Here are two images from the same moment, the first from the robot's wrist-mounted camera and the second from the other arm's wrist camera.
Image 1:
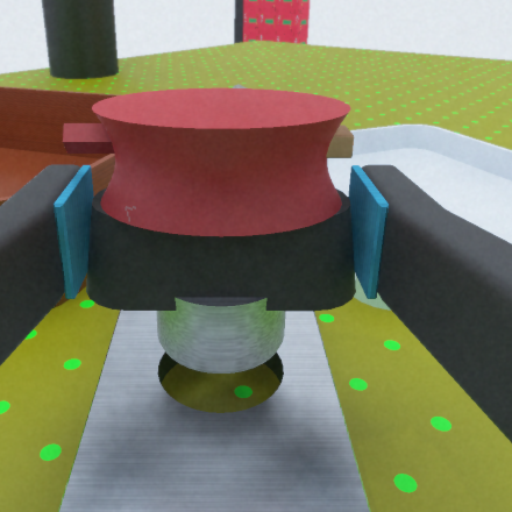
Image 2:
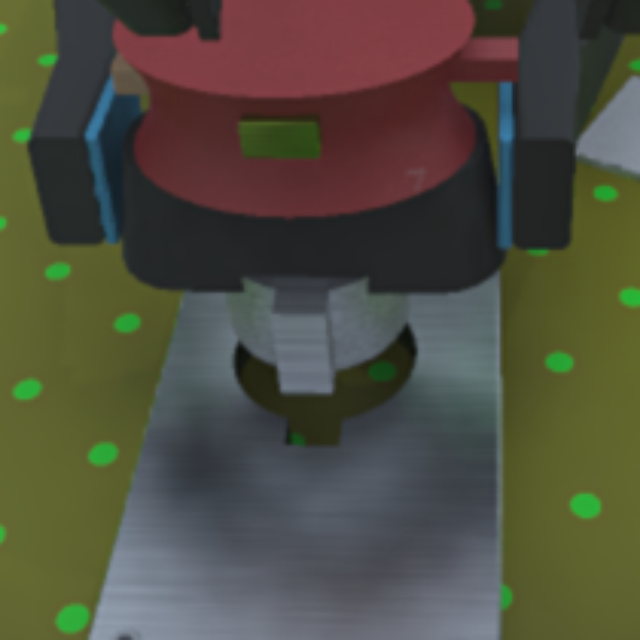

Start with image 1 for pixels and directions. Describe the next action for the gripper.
It's lined up and straight, so slide it straight in.
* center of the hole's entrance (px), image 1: (220,366)
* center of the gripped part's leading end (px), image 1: (220,333)
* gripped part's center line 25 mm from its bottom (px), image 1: (221,234)
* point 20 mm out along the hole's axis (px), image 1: (220,293)
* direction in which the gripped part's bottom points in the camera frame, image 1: [0.00, 0.92, 0.39]
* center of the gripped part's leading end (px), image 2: (320,308)
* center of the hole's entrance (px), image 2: (325,352)
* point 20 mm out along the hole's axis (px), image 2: (316,257)
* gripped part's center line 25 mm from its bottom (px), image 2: (308,181)
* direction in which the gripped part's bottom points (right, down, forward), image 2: [0.04, 0.83, 0.56]
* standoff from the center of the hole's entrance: 9 mm
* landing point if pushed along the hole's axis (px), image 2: (325,352)
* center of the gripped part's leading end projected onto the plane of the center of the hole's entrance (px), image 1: (220,367)
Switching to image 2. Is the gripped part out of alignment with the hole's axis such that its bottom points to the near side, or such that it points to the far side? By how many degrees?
0°
